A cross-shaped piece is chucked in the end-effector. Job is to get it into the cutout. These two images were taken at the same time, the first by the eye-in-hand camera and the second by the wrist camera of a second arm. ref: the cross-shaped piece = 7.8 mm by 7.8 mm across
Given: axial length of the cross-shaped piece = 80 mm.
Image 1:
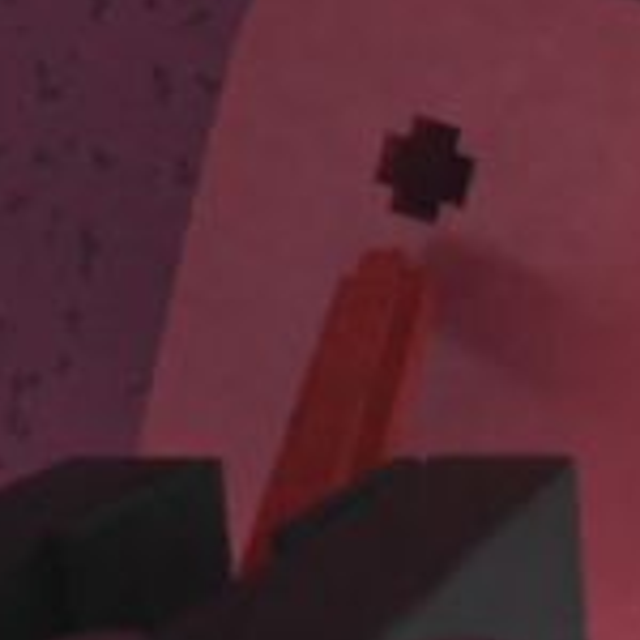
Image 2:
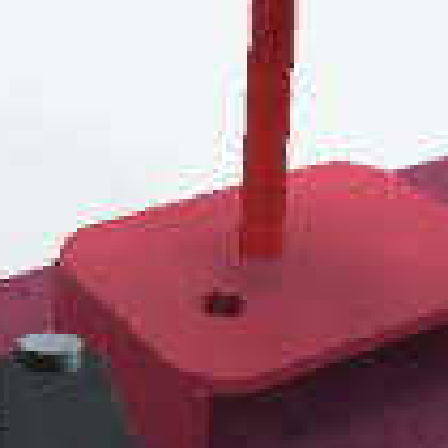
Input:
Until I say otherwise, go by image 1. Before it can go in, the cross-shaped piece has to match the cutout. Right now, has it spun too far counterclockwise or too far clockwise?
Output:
counterclockwise
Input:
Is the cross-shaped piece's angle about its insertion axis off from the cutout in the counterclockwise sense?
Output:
Yes.
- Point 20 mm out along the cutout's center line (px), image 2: (231, 215)
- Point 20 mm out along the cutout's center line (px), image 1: (338, 184)
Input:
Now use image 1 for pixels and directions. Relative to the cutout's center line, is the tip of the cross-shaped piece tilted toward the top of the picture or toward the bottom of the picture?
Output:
Up
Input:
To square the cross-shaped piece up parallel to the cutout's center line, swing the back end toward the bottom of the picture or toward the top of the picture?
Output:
Up
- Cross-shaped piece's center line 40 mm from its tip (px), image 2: (271, 47)
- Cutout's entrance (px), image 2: (222, 304)
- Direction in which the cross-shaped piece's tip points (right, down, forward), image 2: [-0.02, 0.97, 0.23]
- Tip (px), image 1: (387, 292)
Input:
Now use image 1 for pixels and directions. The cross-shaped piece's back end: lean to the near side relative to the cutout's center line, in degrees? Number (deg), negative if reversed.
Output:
11
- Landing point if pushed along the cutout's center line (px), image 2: (256, 286)
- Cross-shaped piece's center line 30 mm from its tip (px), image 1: (343, 440)
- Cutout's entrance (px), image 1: (424, 170)
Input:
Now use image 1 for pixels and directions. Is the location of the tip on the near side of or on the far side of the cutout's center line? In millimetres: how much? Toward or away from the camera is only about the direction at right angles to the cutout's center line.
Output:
Far side, 3 mm
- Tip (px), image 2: (260, 255)
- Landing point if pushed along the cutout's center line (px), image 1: (416, 283)
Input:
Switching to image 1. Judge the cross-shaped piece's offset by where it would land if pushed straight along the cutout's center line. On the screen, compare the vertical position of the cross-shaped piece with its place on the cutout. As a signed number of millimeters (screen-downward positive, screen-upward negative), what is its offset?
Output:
+10 mm
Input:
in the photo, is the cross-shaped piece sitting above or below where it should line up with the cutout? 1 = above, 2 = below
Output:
2
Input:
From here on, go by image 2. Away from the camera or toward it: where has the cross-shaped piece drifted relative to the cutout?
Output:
Away from it
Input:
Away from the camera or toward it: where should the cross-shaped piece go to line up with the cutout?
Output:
Toward it
